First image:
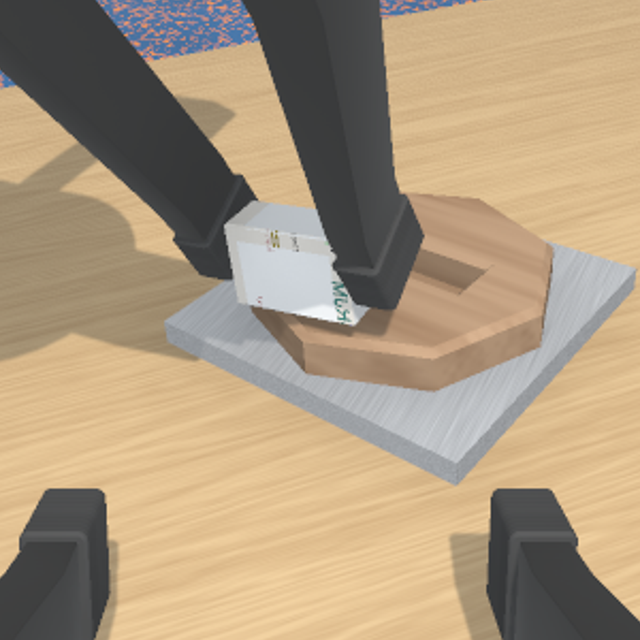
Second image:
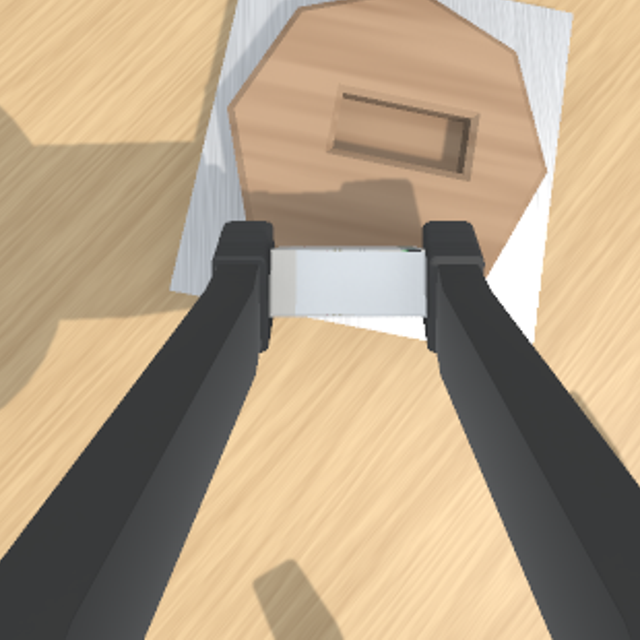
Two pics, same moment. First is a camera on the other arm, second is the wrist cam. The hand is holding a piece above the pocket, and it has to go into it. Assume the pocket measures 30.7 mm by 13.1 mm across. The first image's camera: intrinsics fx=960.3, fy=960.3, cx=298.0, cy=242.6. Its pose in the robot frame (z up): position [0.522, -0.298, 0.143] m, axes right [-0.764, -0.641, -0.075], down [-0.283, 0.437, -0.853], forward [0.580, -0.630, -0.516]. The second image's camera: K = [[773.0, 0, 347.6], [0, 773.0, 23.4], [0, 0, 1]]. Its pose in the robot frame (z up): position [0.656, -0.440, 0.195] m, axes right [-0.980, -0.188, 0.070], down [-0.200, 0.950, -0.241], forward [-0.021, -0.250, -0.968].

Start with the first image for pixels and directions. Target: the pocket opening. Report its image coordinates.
(417, 258)
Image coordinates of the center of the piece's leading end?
(307, 301)
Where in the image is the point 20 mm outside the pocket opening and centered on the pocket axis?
(416, 185)
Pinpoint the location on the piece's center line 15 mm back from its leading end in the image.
(299, 243)
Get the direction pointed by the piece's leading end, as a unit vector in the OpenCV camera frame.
[0.13, 0.87, 0.47]
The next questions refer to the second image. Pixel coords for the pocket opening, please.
(403, 132)
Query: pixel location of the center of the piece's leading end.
(348, 276)
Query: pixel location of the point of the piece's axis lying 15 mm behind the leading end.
(348, 280)
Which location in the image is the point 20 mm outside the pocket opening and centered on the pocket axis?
(417, 122)
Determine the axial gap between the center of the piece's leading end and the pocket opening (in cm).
0.37
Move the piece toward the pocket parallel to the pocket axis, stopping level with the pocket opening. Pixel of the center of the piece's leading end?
(346, 274)
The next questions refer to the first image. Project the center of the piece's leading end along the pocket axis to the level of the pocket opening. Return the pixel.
(309, 314)
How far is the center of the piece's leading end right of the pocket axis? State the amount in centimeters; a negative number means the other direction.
-2.59
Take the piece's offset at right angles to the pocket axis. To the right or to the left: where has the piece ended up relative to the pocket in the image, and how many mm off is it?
To the left, 25.9 mm
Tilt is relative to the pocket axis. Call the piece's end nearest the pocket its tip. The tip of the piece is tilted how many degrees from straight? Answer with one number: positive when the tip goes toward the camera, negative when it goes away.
+3°
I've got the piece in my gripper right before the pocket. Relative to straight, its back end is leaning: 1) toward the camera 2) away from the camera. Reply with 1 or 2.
2
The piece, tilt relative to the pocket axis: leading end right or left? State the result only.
right
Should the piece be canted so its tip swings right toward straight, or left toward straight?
Left
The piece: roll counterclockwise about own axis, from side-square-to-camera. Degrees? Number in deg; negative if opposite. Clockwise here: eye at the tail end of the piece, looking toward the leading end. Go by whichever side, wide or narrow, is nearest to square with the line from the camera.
-33
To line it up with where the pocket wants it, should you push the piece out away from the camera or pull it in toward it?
Push out
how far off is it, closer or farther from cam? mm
closer, 21.8 mm
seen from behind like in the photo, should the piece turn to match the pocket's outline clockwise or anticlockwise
clockwise
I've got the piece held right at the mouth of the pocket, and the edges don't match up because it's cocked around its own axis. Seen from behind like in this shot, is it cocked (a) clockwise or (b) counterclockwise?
b
